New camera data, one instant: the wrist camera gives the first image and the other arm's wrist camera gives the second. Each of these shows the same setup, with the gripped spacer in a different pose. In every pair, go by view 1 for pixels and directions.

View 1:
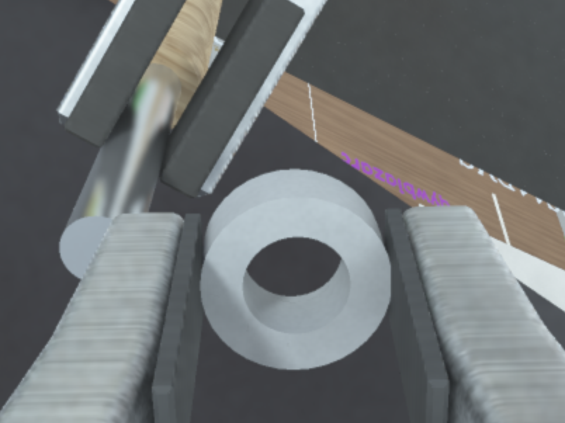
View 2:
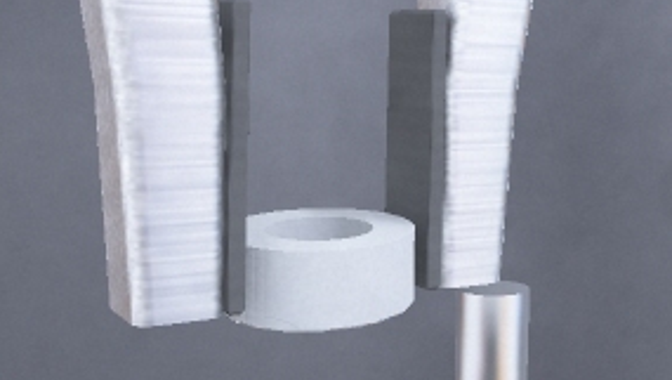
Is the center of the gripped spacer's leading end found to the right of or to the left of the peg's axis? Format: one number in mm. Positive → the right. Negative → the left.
23
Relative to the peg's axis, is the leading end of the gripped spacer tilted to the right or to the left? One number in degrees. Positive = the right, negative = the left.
-1
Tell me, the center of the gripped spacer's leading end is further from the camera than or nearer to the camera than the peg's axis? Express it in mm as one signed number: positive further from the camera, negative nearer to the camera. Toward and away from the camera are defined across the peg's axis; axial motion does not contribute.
-4
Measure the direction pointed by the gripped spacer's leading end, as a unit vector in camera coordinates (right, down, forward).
[-0.04, -0.31, 0.95]

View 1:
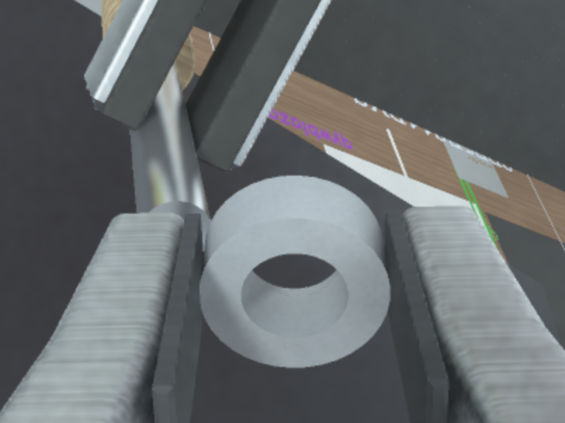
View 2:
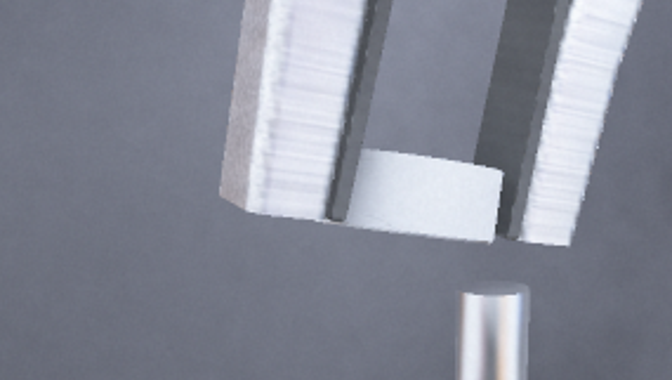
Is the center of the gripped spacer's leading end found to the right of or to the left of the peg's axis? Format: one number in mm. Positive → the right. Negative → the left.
14
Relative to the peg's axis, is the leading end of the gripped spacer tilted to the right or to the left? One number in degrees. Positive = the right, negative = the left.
11
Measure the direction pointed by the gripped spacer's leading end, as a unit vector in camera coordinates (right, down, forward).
[0.01, -0.49, 0.87]
